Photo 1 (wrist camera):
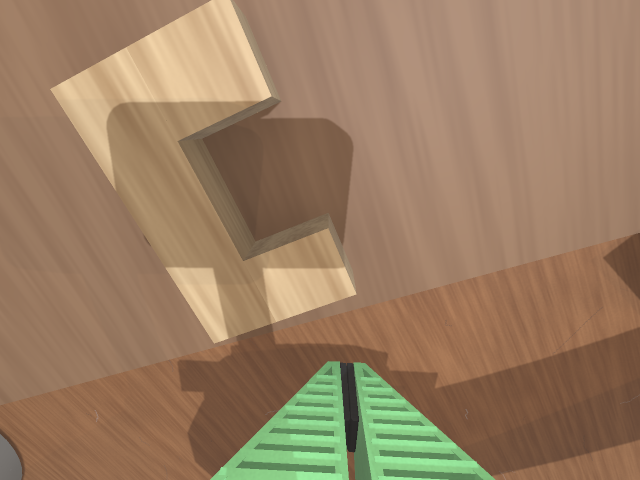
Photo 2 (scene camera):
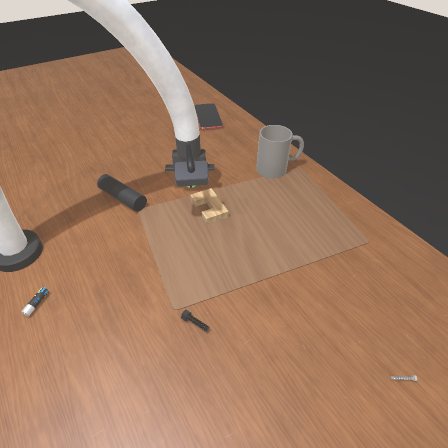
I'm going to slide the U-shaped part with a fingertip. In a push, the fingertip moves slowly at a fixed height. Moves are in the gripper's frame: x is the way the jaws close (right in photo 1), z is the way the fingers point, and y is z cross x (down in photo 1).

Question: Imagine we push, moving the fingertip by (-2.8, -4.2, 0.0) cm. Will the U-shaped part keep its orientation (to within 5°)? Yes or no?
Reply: Yes

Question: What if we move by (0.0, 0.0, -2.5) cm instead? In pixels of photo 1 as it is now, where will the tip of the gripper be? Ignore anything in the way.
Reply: (349, 442)

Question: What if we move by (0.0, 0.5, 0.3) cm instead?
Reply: (344, 381)
